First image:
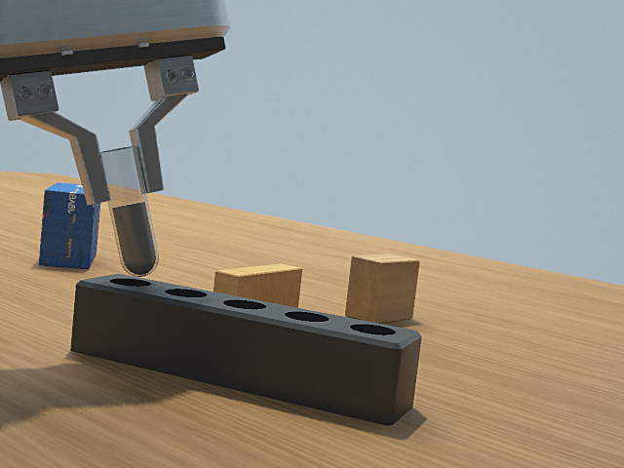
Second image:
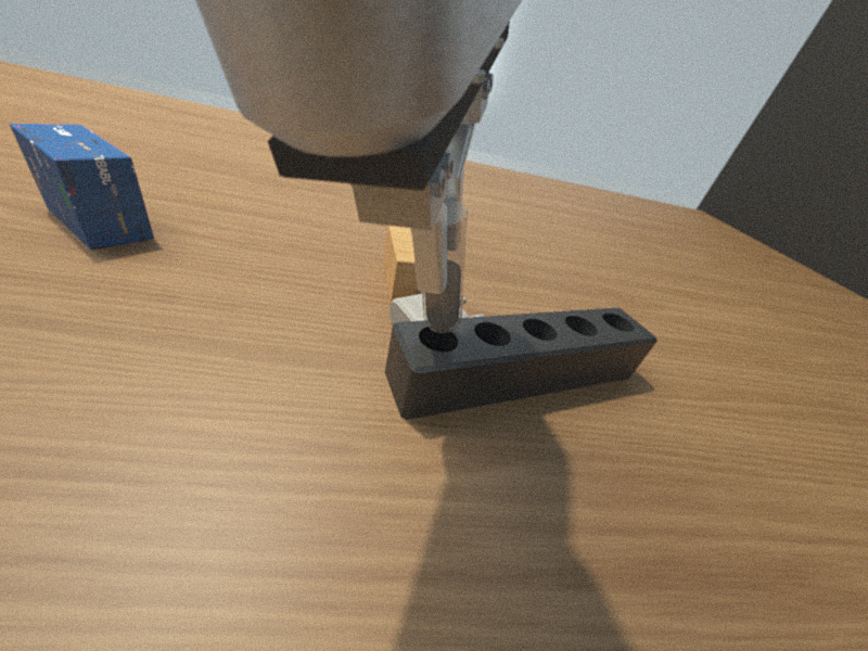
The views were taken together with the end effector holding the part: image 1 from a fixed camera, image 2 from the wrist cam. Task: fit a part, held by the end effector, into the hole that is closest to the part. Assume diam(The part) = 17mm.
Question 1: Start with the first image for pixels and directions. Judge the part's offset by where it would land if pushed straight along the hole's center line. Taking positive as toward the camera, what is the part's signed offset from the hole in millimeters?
-2.0 mm

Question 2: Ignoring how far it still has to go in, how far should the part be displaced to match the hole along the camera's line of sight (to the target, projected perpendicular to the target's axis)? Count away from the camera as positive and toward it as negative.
-2.0 mm

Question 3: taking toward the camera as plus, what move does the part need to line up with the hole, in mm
+2.0 mm

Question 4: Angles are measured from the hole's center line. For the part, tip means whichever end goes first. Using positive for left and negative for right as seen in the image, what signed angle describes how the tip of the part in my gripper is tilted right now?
-17°

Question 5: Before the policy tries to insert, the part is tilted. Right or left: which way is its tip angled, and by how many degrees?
Right, 17 degrees

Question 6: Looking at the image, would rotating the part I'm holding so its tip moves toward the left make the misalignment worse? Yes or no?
No

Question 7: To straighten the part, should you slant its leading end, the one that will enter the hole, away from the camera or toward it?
away

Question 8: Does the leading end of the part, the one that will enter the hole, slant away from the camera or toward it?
toward

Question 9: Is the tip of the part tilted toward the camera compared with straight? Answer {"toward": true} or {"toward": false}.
{"toward": true}

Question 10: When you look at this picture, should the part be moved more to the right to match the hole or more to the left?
left
